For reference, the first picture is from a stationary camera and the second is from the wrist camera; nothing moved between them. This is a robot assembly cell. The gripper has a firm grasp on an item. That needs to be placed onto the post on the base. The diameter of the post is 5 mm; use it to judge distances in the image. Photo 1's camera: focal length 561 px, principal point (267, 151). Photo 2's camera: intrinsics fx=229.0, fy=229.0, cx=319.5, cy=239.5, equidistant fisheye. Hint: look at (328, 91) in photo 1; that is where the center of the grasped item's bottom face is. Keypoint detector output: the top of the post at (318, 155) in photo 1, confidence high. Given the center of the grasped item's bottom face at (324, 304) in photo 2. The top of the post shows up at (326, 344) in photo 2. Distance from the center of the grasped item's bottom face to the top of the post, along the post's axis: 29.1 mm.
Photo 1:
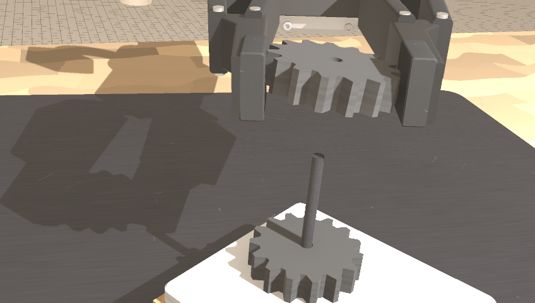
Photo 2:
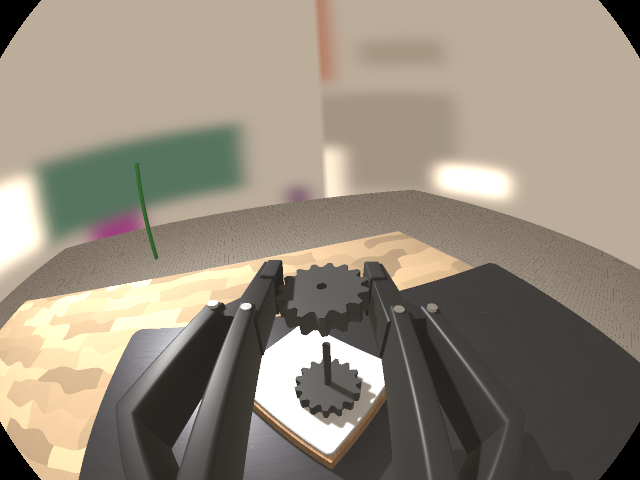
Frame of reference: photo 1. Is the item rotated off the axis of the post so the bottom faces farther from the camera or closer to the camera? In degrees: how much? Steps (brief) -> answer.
If it were straight, the item would be seen about 70° from end-on
It's seen about 72° from end-on
Its top leans 72 - 70 = 2° farther from the camera, so its bottom points closer to the camera
So: Closer, 2°

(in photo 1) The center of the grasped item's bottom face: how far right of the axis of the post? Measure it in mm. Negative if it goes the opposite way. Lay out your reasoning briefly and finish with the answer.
Bottom at (328, 91), post at (318, 155)
Gap along the axis ≈ 29.1 mm
Pushed straight on, it lands at (318, 160)
Its miss has a component of 1.2 px right
Scale that way ≈ 2.53 px/mm
Offset = 1.2 / 2.53 = 0.5 mm
So: +0.5

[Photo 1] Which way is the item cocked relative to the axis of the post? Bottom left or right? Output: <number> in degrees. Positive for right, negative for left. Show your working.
Bottom at (328, 91)
10 mm back along its center line: (333, 65)
If it were straight, that would be at (331, 65)
The difference has a component of 2.0 px right
At about 2.77 px/mm, that's 2.0 / 2.77 = 0.7 mm
Its top leans asin(0.7 / 10) = 4° that way, so its bottom points left
So: -4

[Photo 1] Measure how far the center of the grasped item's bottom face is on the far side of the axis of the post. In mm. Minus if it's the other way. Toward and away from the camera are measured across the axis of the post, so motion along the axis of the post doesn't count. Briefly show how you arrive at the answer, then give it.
Photo 1: bottom at (328, 91), post at (318, 155)
Photo 2: bottom at (324, 304), post at (326, 344)
Let g be the gap along the axis, d the offset away from photo 1's camera, and s the offset to the right in photo 1
s ≈ 0.5 mm
In photo 1 it looks 24.1 mm out along the axis: 0.89 g + 0.45 d = 24.1
In photo 2 it looks 22.7 mm out along the axis: 0.68 g - 0.73 d + 0.1 s = 22.7
Solving: g = 29.1 mm, d = -3.9 mm
So: -3.9
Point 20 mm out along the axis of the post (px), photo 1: (324, 109)
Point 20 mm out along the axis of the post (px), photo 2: (325, 320)
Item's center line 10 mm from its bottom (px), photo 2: (322, 289)
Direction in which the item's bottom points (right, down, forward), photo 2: [0.12, 0.91, 0.39]
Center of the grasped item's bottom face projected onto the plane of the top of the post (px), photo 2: (326, 340)
